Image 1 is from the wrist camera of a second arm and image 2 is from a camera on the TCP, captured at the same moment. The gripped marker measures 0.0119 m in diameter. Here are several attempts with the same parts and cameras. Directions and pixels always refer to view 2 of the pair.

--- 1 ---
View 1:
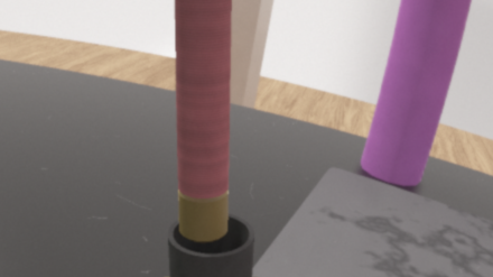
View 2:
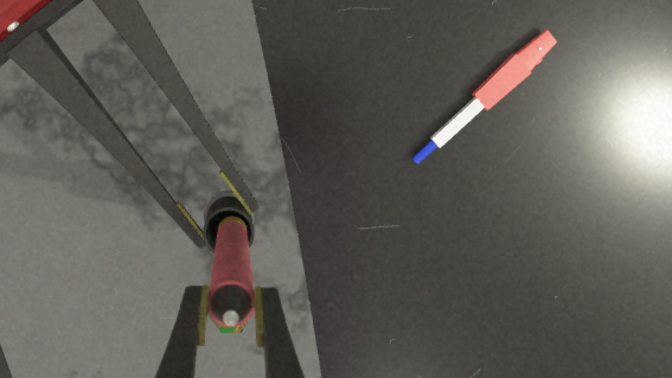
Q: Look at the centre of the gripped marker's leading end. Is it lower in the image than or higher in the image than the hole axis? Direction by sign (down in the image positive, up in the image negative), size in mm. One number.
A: -1.2
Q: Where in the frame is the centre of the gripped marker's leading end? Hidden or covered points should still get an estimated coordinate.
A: x=232, y=230
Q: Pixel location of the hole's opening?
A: x=228, y=233
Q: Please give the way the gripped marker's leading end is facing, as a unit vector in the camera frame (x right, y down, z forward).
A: [0.04, -0.23, 0.97]

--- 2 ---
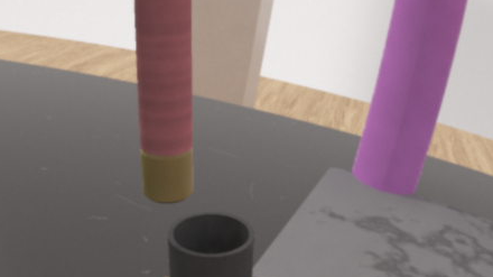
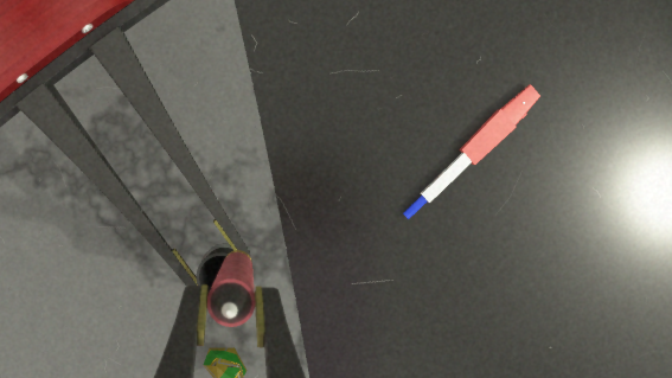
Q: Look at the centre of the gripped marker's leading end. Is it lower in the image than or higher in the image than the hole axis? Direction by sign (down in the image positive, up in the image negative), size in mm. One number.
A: -6.7
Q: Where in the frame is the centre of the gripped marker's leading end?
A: x=238, y=264
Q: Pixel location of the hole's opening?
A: x=220, y=277
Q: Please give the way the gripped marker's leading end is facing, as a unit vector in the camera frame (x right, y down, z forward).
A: [0.06, -0.09, 0.99]

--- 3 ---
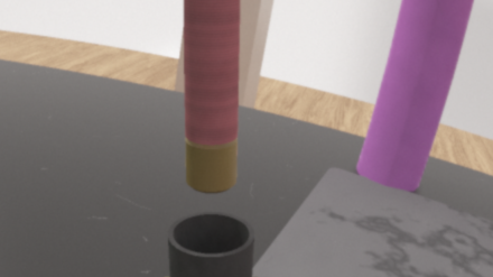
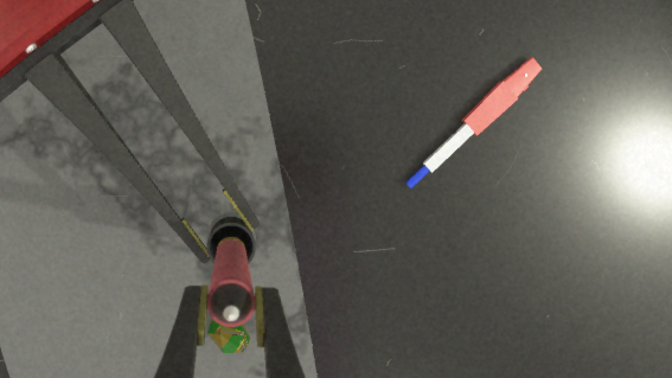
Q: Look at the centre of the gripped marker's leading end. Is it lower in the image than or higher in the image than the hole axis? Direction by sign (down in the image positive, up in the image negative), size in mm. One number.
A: 0.0
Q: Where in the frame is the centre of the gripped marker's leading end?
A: x=231, y=250
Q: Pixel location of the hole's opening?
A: x=231, y=247
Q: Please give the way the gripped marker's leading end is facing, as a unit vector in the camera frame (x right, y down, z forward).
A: [0.04, -0.15, 0.99]

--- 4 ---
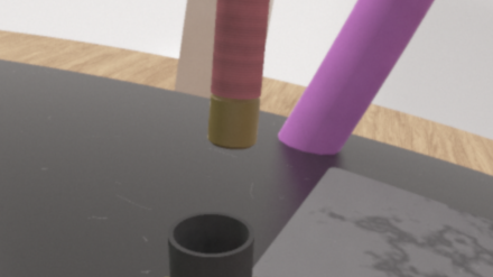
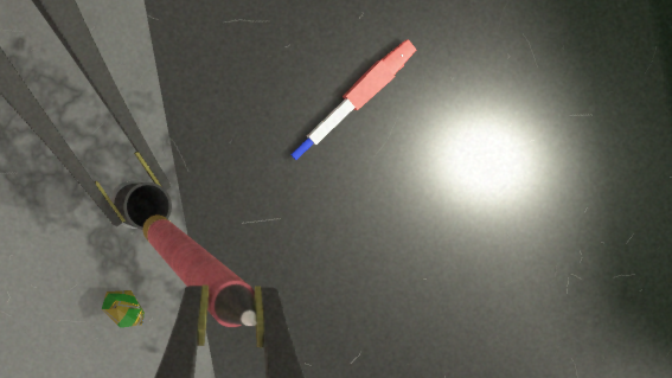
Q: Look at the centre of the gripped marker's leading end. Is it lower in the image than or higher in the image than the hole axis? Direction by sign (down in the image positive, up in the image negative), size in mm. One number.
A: 8.9
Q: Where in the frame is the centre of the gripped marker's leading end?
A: x=156, y=229
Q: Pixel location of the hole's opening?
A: x=147, y=206
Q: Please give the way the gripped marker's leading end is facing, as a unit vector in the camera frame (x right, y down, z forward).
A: [-0.25, -0.23, 0.94]

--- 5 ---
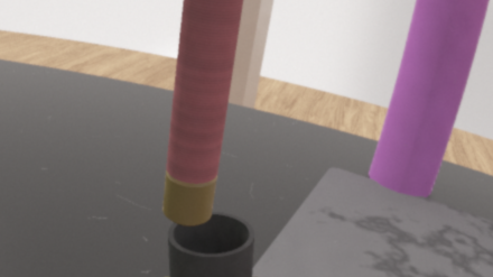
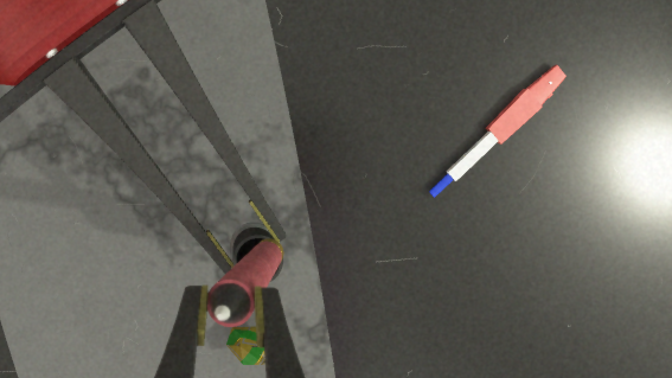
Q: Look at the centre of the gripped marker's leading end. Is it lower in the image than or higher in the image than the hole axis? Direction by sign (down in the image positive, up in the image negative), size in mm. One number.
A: -4.0
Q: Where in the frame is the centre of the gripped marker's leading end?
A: x=269, y=252
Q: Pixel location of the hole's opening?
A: x=258, y=260
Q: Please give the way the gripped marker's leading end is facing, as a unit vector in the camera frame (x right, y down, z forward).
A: [0.18, -0.14, 0.97]
